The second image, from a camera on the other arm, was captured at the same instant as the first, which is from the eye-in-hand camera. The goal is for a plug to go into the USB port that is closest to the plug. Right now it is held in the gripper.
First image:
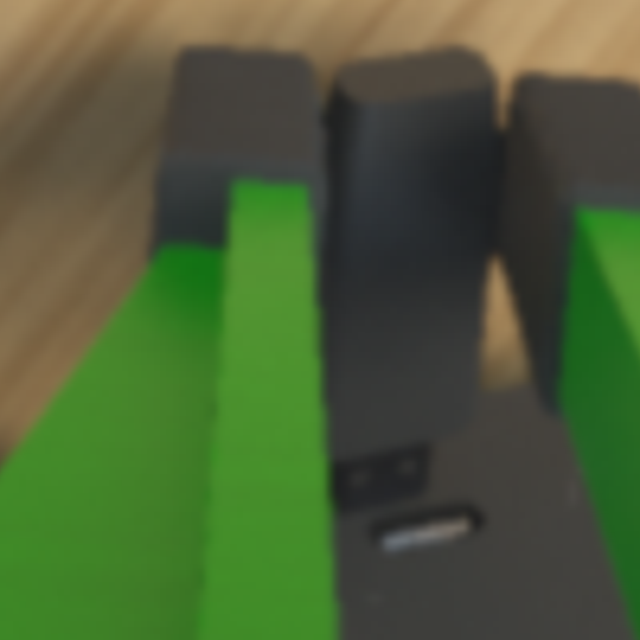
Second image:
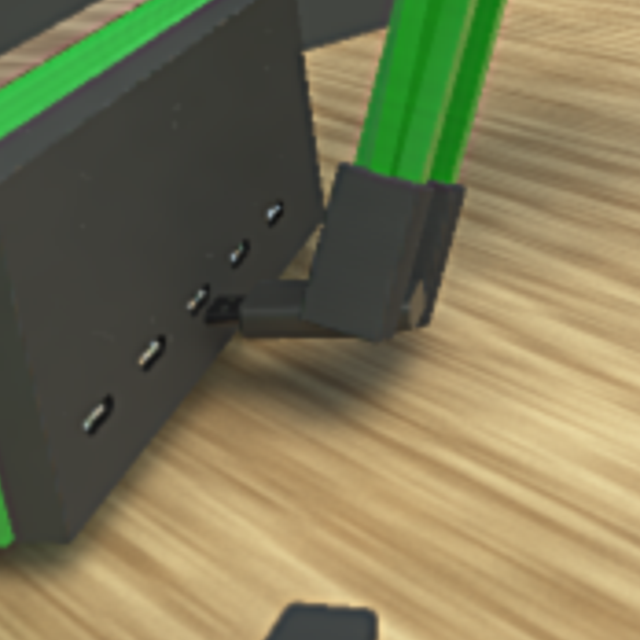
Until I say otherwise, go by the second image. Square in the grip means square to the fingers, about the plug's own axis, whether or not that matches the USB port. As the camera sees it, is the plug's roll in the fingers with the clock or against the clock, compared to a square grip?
against the clock
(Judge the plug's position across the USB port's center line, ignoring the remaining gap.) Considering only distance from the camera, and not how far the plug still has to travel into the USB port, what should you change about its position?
Move it closer to the camera
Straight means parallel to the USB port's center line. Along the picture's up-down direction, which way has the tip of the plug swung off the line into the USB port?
Downward
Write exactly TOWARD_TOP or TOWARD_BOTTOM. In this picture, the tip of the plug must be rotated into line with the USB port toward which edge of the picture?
TOWARD_TOP
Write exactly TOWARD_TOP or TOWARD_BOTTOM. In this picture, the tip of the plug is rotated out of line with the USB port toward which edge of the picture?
TOWARD_BOTTOM
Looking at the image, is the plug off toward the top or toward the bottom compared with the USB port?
It's off toward the bottom of the image.
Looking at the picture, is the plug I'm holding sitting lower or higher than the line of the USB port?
lower
